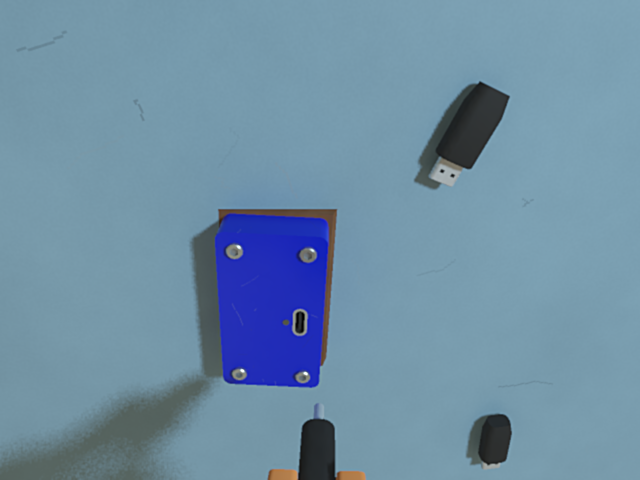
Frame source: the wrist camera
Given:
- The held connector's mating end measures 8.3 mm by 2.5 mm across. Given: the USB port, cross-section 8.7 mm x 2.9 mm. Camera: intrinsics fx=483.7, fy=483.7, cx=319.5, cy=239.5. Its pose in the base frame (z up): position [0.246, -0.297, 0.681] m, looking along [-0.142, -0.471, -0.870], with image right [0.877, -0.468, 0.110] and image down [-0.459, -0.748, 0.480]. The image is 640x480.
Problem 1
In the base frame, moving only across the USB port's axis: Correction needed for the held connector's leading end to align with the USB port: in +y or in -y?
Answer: +y
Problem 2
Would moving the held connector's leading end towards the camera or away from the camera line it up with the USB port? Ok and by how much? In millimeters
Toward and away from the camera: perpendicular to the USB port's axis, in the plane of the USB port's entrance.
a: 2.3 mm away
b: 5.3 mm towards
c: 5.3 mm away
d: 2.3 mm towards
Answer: b
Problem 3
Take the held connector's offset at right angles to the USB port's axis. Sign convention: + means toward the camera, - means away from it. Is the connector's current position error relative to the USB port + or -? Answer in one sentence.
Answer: The error is -.
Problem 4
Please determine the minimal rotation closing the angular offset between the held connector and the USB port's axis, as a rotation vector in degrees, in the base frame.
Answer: [6, -3, 1]
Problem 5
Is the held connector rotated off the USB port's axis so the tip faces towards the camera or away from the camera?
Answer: away
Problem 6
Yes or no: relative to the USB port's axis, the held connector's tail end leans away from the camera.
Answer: no
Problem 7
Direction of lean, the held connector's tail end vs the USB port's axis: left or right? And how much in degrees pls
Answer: left, 1°
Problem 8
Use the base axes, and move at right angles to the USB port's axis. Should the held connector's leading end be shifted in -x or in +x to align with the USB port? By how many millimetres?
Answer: -x, 2.8 mm
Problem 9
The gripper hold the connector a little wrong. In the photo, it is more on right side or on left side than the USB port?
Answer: Right side
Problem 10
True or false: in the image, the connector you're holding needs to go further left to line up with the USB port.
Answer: True
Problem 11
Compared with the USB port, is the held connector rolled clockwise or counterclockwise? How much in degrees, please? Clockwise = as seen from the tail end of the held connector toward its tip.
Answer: counterclockwise, 2°
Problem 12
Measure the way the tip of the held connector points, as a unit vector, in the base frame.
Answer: [0.06, -0.17, -0.98]
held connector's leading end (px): (318, 415)
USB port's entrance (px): (299, 322)
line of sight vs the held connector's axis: 42°
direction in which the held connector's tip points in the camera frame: [0.02, -0.37, 0.93]
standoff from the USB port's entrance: 30.5 mm
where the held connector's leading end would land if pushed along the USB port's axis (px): (320, 337)
